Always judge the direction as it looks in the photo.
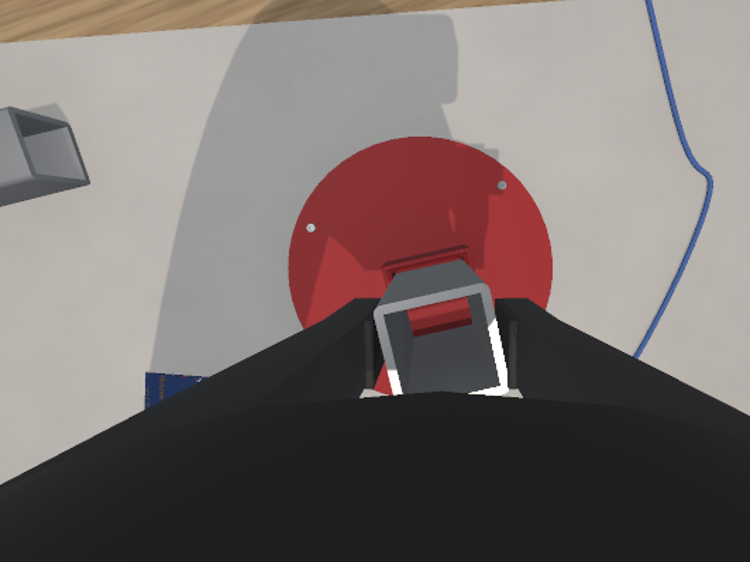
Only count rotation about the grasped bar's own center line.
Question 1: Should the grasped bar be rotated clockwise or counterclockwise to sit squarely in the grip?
clockwise
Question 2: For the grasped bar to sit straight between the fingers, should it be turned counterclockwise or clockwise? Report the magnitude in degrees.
clockwise, 13°
